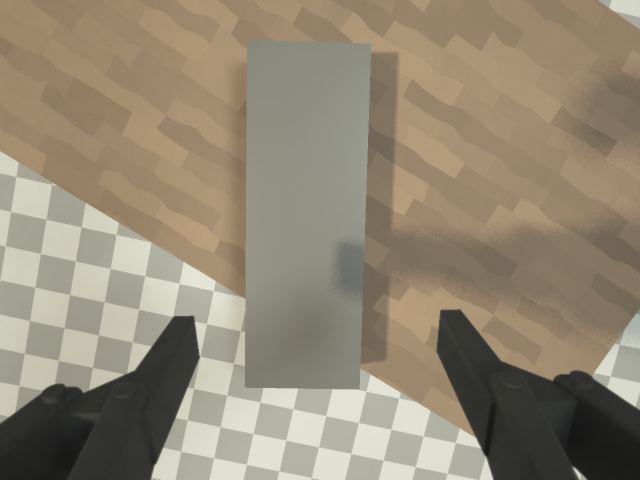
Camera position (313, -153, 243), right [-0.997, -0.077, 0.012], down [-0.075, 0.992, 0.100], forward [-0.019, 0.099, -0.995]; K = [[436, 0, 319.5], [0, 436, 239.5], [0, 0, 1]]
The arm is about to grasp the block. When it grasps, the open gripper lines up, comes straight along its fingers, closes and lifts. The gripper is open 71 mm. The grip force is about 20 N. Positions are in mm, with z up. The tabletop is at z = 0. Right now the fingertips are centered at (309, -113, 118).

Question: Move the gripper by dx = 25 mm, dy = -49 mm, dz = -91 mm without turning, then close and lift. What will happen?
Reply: A finger hits the block on the way in.

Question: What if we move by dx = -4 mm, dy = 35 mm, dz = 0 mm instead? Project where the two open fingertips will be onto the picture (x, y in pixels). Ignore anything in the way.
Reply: (206, 451) and (440, 445)

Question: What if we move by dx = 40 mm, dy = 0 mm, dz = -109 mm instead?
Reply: (176, 267) and (308, 264)

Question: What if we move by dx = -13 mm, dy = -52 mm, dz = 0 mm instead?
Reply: (252, 163) and (503, 158)

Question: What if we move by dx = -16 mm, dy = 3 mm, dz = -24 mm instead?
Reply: (261, 326) and (463, 321)

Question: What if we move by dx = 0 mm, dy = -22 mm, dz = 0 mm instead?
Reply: (202, 263) and (447, 258)

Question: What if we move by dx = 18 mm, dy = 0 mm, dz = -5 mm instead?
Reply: (143, 328) and (376, 322)
